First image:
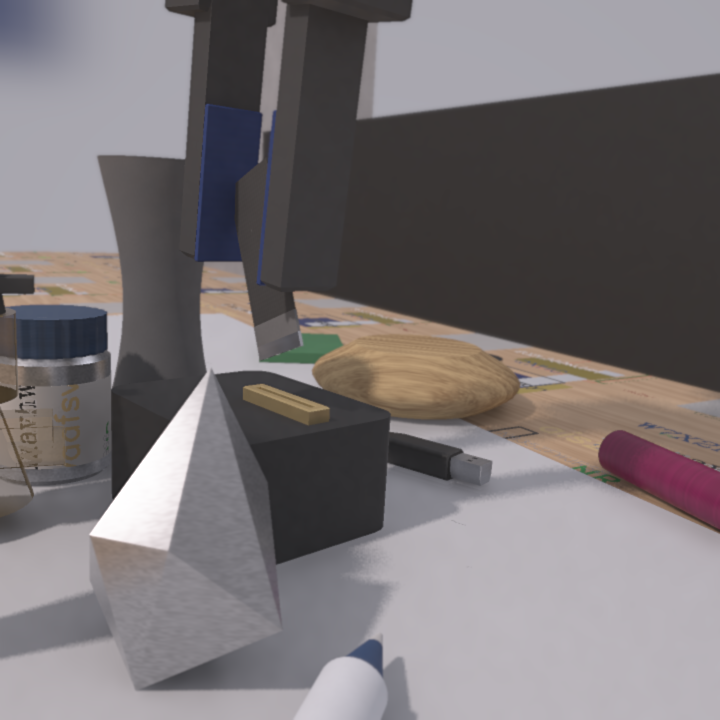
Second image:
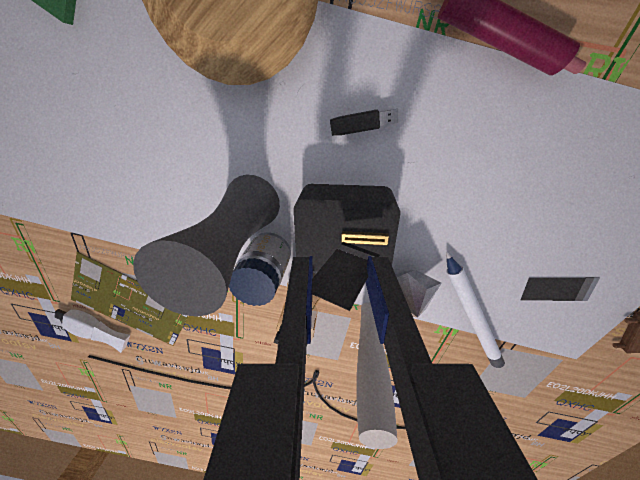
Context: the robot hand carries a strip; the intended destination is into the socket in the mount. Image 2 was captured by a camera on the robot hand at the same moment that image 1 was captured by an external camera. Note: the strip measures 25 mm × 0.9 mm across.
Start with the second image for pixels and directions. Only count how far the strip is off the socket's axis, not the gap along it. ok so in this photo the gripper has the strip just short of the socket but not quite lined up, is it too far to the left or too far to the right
too far to the left

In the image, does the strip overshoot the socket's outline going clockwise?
Yes.

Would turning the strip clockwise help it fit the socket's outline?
No.

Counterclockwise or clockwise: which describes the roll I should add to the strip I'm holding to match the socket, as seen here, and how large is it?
Counterclockwise, 7°.

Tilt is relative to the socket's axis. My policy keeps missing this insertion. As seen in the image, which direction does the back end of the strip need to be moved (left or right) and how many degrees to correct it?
Right, 20 degrees

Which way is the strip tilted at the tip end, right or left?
Right

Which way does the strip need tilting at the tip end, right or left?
Left

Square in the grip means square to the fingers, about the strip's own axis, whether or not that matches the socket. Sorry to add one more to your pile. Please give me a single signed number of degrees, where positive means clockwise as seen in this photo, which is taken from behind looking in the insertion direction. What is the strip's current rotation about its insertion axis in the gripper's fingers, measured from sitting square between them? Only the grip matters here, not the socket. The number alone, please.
7

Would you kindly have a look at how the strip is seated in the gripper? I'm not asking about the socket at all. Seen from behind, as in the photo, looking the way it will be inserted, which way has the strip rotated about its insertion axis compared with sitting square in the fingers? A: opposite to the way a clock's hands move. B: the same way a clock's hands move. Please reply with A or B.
B
